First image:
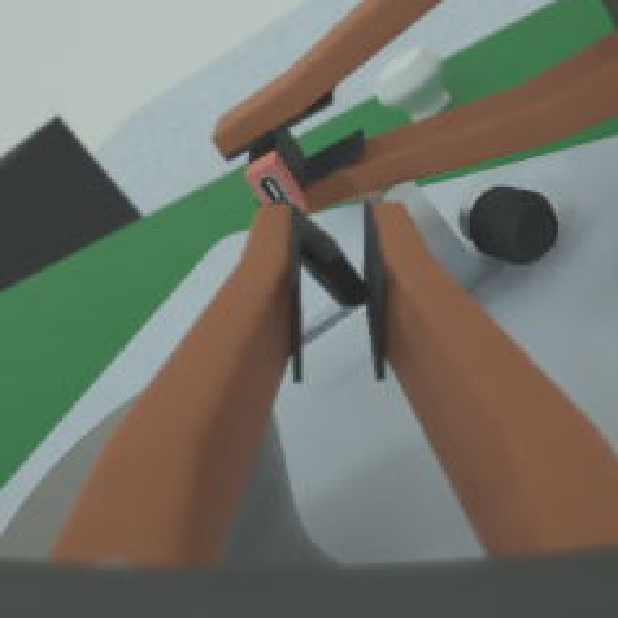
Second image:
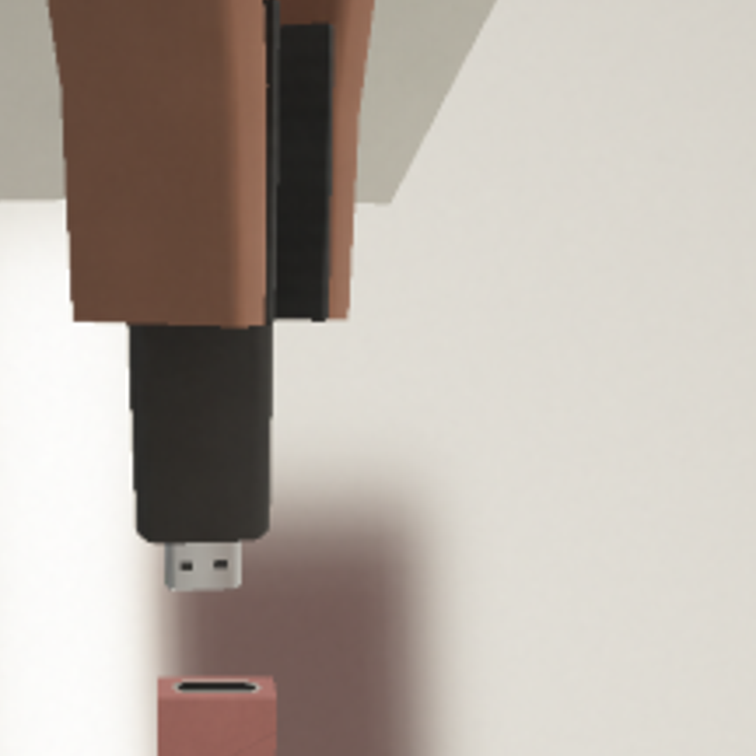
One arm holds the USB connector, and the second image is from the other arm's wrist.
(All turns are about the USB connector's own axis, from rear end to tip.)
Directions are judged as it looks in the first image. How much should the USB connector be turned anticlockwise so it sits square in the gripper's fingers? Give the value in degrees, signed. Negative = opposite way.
-32.3
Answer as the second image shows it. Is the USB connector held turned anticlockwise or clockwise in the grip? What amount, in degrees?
anticlockwise, 32.3 deg
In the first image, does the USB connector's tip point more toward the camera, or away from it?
away
